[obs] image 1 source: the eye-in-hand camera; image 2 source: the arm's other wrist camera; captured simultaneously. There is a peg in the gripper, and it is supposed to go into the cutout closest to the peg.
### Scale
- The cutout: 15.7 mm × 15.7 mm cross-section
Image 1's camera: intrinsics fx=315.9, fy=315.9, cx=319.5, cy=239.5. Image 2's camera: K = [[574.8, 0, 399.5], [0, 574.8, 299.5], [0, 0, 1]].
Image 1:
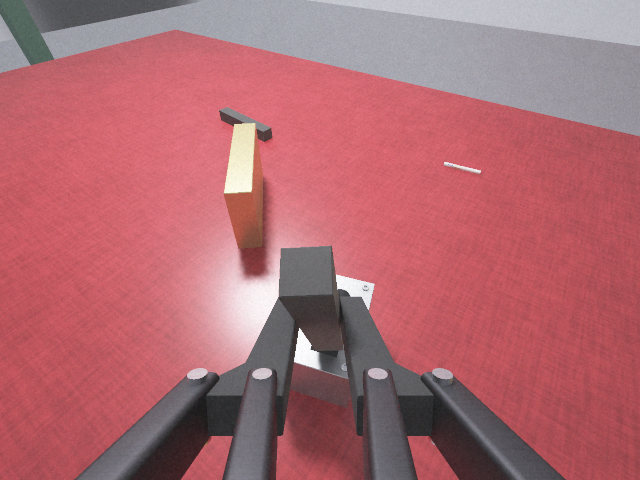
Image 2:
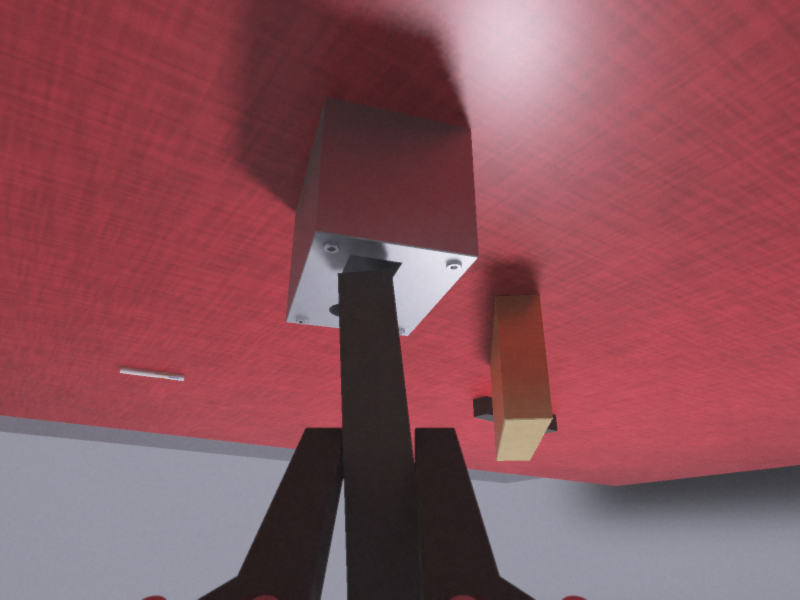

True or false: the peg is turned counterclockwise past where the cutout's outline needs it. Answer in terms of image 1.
True
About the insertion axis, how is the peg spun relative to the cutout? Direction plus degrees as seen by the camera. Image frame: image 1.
CCW 17.1°
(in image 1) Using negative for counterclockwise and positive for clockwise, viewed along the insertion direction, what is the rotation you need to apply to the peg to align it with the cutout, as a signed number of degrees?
+17.1°
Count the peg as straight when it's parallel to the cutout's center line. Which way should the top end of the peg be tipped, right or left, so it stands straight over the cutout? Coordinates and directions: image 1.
It should be tipped right.
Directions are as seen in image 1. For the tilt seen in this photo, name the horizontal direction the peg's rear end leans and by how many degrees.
Left, 4.5°
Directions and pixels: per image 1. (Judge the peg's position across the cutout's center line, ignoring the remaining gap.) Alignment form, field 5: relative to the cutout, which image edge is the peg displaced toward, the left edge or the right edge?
Right edge
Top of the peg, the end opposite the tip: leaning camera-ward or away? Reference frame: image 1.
Camera-ward
